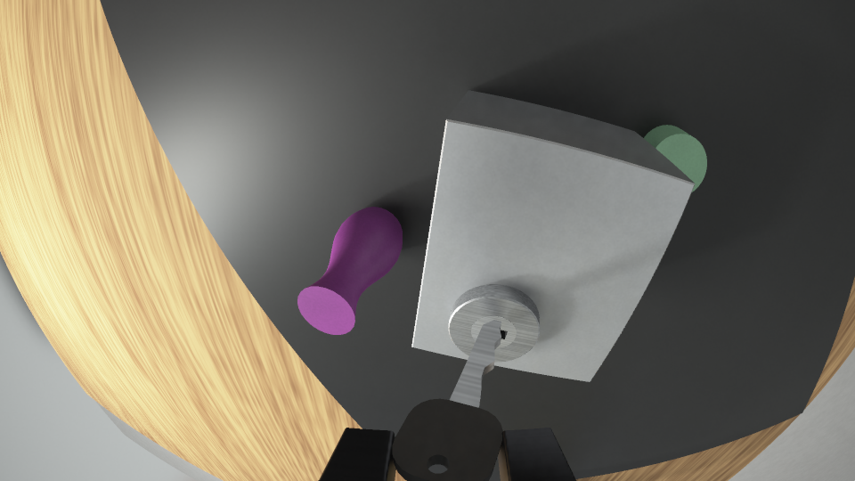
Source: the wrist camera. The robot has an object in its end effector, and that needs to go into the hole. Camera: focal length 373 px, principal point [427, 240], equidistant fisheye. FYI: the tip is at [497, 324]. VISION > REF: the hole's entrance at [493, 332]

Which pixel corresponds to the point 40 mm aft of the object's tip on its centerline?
[446, 448]
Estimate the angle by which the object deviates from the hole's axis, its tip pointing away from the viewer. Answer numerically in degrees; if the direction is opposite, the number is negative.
5
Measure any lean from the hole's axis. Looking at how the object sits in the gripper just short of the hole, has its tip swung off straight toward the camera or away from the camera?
Its tip has swung 5° away from the camera.
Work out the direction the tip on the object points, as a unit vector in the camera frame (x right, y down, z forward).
[0.37, -0.41, 0.83]
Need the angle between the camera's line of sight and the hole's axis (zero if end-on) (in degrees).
44 degrees
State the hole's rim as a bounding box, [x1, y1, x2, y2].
[479, 326, 507, 339]
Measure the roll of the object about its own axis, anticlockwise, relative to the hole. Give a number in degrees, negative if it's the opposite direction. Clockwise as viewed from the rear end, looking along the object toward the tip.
9
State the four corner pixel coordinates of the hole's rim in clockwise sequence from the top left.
[482, 326], [507, 331], [504, 339], [479, 334]
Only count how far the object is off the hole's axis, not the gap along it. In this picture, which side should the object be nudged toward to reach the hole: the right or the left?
It should be nudged toward the left.
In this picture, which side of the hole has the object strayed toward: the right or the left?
It has strayed toward the right.
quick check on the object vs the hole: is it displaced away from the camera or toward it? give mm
toward the camera, 5.2 mm
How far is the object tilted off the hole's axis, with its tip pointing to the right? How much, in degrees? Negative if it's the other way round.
10
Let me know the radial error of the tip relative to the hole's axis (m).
0.0053 m
